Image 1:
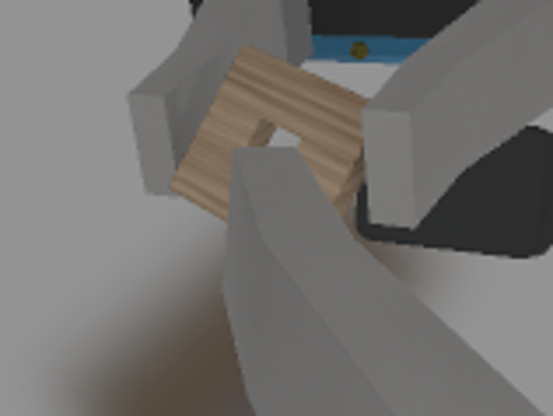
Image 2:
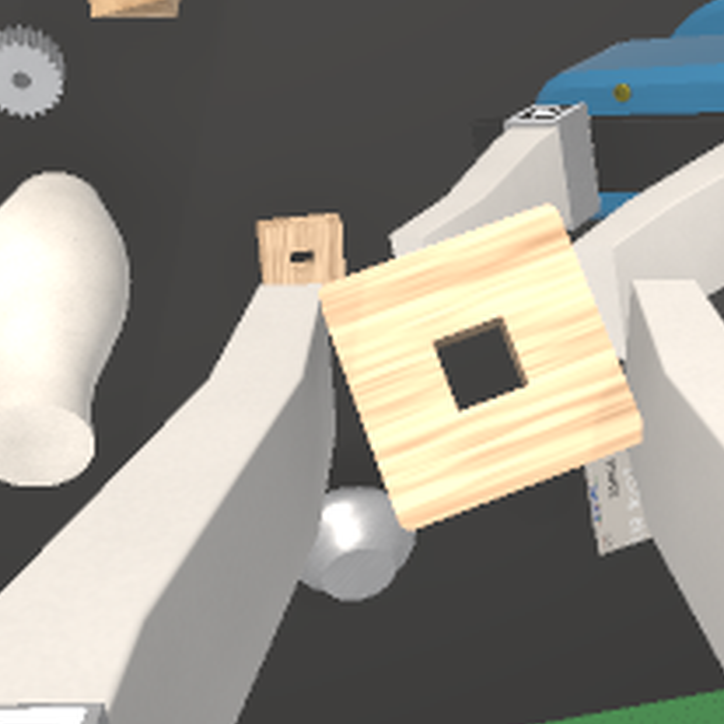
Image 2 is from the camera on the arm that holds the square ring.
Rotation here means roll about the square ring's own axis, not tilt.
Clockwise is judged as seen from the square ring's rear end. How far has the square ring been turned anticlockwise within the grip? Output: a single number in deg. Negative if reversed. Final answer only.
19.8
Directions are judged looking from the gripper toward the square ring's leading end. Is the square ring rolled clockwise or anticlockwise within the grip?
anticlockwise
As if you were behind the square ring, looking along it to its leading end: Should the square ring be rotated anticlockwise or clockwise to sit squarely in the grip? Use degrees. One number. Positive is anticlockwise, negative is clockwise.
-19.8
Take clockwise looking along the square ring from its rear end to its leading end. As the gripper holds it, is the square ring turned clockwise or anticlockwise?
anticlockwise
